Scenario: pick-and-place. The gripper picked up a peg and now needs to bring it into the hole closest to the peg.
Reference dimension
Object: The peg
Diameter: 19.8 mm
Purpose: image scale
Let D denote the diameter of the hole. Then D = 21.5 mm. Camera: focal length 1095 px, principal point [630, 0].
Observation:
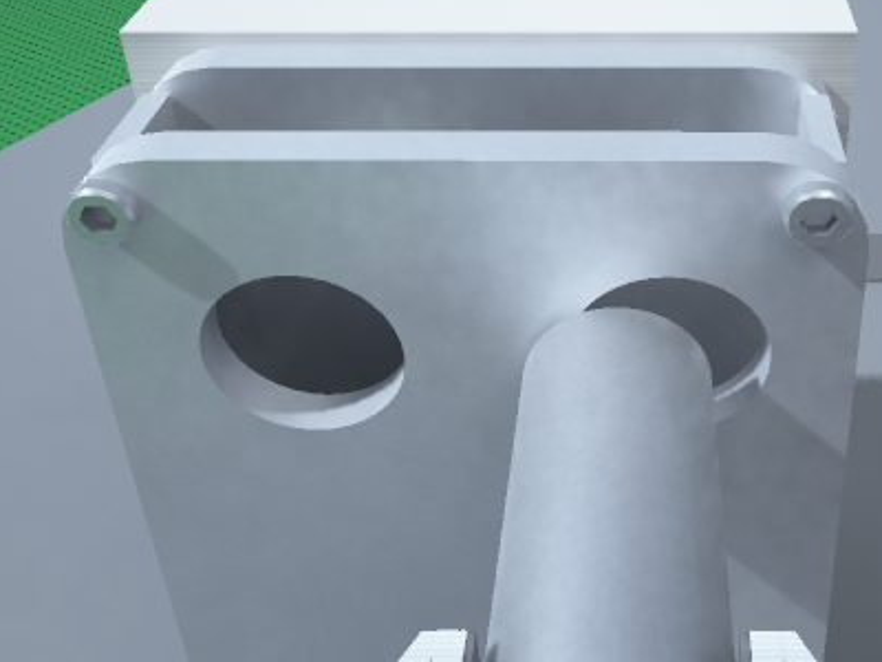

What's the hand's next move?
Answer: Swing the peg's rear end 2° away from the viewer, pivoting on its tip. Move the peg 5 mm to the right and 3 mm toward the viewer. Then slide it straight in.
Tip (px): [617, 382]
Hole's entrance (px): [667, 357]
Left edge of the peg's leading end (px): [523, 382]
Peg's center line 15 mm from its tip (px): [614, 501]
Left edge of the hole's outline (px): [564, 356]
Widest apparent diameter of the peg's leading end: 188 px
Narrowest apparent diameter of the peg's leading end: 145 px
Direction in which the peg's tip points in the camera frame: [0.01, -0.41, 0.91]
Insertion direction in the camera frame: [0.02, -0.45, 0.89]
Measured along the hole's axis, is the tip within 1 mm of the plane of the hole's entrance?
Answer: Yes
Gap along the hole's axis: 1 mm
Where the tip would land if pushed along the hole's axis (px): [617, 378]
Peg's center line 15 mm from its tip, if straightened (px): [613, 505]
